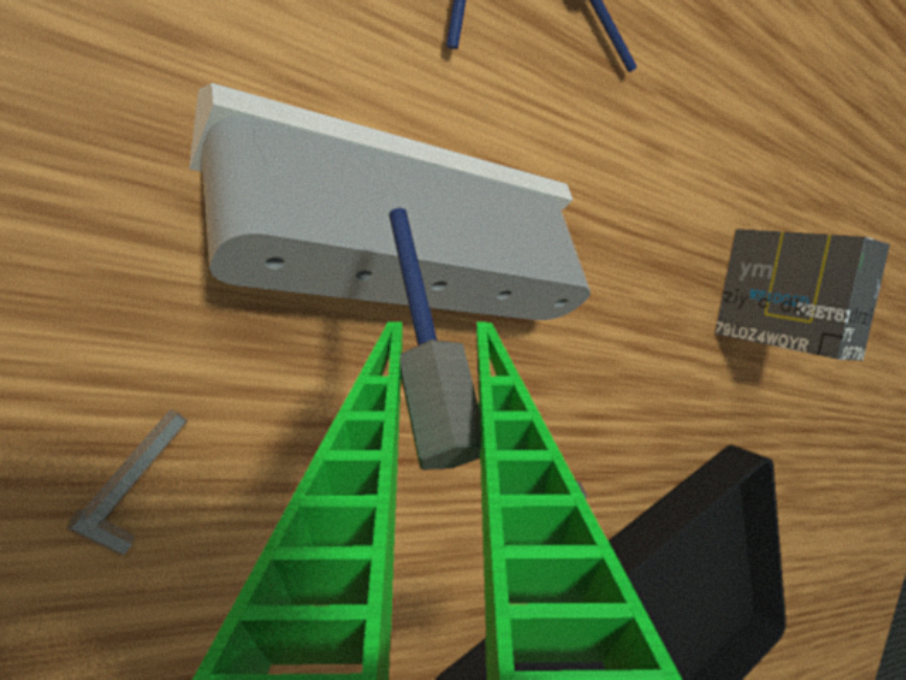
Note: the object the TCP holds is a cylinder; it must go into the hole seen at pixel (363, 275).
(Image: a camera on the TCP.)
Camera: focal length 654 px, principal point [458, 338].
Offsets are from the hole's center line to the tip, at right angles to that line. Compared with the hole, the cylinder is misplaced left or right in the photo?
Right
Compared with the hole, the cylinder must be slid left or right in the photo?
Left
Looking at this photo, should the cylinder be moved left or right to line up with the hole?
It should be moved left.
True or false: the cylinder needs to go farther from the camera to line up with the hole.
True
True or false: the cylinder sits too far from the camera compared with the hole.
False
